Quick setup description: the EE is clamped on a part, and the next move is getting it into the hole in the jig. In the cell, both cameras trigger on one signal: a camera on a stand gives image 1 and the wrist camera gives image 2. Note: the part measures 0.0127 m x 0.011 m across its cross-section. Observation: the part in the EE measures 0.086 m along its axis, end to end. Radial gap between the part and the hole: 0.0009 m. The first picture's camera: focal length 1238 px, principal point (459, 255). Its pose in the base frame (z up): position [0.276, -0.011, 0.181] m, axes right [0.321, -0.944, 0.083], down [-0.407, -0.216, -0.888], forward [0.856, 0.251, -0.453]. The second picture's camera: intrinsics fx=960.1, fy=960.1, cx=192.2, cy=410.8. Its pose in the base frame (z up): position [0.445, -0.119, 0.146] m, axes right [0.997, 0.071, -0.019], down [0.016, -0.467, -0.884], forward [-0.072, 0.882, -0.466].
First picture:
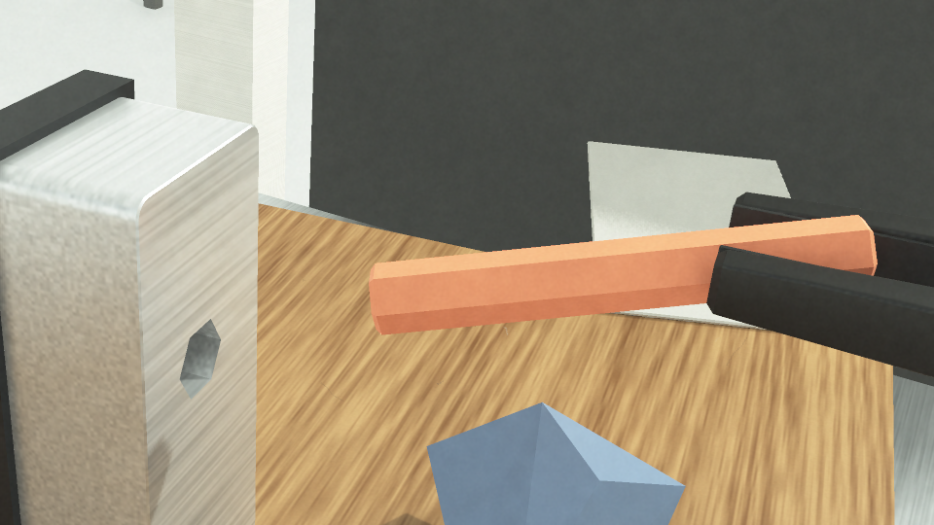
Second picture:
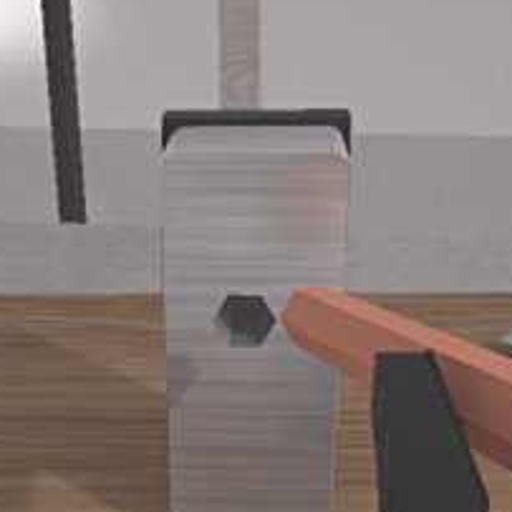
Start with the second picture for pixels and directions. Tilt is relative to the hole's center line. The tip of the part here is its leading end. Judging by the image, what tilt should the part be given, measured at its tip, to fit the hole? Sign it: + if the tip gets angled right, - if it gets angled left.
19°
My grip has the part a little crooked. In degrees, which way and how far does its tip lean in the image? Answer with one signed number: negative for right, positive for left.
19°
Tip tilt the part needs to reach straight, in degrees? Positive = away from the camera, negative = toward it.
-11°
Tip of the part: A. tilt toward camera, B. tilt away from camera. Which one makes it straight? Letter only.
A
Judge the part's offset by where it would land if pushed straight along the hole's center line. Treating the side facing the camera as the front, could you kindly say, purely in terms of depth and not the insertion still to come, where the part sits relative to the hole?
In front of it
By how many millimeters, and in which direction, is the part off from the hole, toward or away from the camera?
12.1 mm toward the camera
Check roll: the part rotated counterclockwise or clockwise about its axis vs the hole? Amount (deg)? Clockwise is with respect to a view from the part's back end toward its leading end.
0°
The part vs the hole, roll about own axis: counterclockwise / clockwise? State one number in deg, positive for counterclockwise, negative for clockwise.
0
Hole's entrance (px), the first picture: (200, 359)
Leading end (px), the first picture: (373, 299)
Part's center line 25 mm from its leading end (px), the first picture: (515, 285)
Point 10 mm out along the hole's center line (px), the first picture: (251, 372)
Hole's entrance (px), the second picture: (244, 320)
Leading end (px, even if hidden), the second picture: (308, 315)
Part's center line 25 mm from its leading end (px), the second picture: (360, 340)
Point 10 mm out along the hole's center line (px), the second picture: (243, 338)
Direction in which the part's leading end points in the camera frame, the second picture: [-0.25, -0.27, 0.93]
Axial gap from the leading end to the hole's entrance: 26.9 mm
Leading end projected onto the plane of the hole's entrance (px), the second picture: (304, 268)
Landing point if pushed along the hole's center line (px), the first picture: (235, 266)
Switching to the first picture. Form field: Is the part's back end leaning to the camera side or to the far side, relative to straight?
The back end leans 10° to the far side.
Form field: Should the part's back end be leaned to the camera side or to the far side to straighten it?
The back end should be leaned 10° to the camera side.
